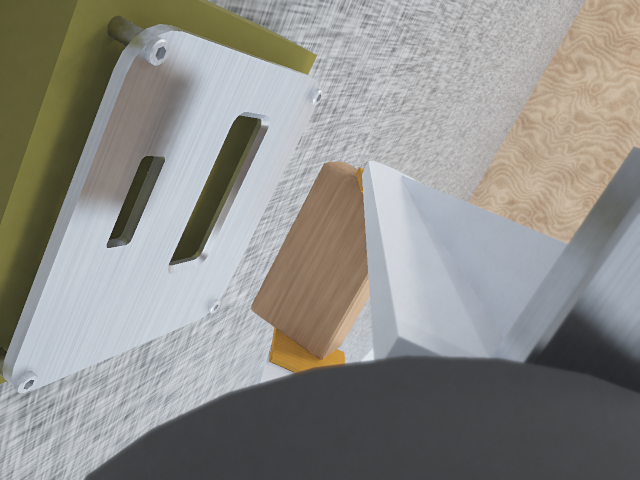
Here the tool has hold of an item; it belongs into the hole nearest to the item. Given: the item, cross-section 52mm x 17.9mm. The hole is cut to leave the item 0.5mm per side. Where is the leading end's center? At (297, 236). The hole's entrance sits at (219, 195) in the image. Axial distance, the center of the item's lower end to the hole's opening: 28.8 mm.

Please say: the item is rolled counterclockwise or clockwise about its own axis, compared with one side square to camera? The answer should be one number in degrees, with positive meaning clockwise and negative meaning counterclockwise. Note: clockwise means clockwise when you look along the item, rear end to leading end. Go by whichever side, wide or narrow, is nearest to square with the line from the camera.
-18.3
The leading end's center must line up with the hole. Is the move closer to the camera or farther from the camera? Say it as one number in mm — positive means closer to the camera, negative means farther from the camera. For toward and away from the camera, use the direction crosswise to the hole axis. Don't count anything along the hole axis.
0.6
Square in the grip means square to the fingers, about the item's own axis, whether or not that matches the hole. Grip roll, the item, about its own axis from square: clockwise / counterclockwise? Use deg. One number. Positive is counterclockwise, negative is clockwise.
0.0
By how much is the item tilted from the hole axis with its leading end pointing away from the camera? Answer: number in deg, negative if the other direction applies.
0.9
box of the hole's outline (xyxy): [169, 117, 268, 270]
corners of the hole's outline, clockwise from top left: (238, 117), (268, 121), (202, 261), (169, 270)
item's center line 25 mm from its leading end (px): (365, 280)
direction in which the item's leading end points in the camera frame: [-0.81, -0.52, 0.28]
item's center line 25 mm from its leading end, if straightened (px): (365, 280)
